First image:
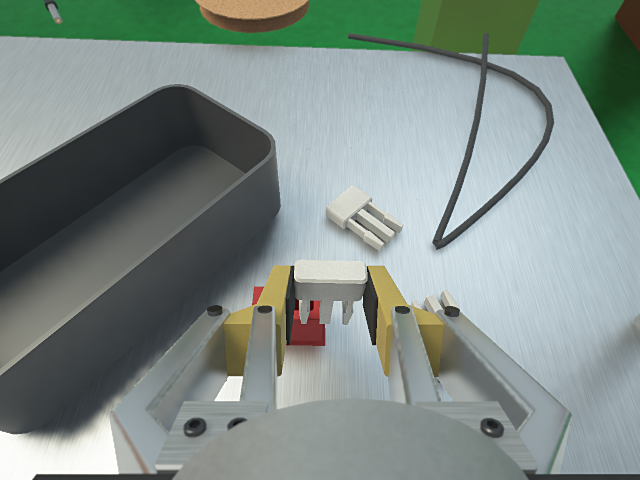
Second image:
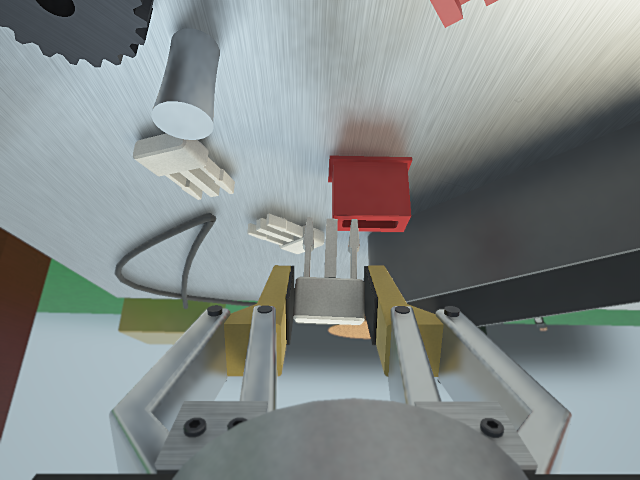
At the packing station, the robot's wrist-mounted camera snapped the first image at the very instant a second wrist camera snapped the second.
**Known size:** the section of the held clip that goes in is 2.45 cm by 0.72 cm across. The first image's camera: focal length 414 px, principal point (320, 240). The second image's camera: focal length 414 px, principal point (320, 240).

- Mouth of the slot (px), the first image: (287, 302)
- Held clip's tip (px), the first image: (324, 317)
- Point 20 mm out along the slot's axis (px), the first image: (285, 283)
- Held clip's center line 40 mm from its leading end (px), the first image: (330, 275)
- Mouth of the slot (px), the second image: (369, 224)
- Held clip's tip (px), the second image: (331, 221)
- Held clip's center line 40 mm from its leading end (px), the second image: (328, 310)
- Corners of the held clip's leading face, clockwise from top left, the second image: (306, 217), (357, 219), (356, 226), (307, 224)
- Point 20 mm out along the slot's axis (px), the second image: (371, 264)
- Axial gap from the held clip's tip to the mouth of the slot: 3 mm
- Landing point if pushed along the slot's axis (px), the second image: (331, 215)
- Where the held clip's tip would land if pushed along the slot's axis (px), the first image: (324, 320)

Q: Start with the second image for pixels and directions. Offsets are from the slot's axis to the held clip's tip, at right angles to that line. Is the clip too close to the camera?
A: Yes.

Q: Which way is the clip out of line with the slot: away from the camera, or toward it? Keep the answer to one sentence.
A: It is out of line toward the camera.

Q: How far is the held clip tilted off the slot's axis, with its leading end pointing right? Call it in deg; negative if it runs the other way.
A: 1

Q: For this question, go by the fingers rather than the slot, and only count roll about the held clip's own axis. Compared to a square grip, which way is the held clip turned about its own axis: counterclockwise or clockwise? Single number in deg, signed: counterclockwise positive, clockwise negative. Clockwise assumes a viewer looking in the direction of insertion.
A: 0

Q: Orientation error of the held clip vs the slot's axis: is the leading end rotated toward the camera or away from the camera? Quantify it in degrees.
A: 0 deg

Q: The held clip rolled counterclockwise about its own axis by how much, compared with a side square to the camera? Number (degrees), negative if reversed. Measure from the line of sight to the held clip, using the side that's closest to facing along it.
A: -1
